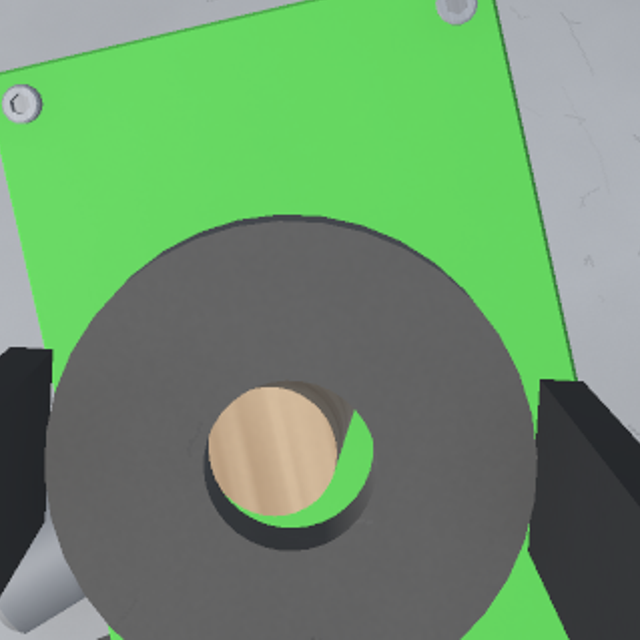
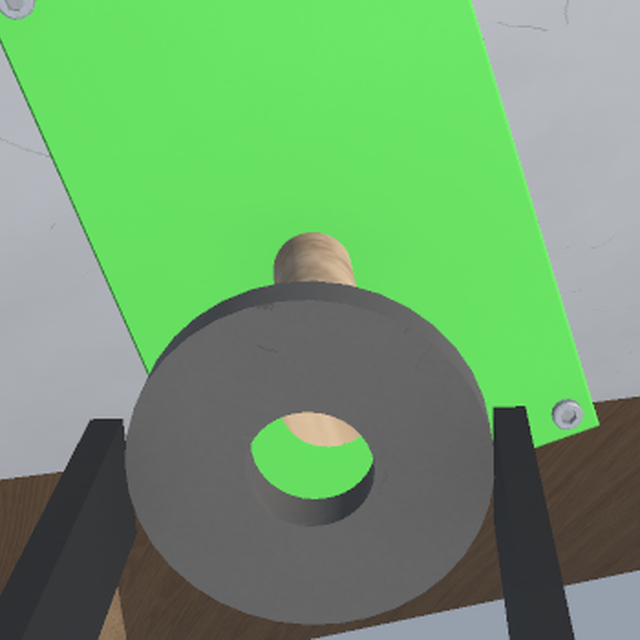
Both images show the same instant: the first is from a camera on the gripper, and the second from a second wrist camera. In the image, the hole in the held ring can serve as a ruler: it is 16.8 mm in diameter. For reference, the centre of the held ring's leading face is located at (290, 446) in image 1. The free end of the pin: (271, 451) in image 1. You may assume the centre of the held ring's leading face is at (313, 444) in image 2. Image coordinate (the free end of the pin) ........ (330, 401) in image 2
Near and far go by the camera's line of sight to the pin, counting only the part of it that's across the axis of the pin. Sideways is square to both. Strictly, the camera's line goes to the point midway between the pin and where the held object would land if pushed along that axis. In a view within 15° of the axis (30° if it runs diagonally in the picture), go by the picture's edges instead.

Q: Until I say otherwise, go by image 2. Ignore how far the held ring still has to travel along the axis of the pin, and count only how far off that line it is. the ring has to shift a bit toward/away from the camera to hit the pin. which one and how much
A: toward, 3 mm

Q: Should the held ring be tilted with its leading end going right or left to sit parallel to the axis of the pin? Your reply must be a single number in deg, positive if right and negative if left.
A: -7

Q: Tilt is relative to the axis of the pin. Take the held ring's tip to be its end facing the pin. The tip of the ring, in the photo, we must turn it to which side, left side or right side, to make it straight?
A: left
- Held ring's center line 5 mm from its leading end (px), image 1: (290, 461)
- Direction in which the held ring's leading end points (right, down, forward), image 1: [0.02, -0.06, 1.00]
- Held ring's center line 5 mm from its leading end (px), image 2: (310, 464)
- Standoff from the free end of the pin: 7 mm
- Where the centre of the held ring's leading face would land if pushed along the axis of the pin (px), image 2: (311, 420)
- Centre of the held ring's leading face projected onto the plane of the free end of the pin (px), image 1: (299, 429)
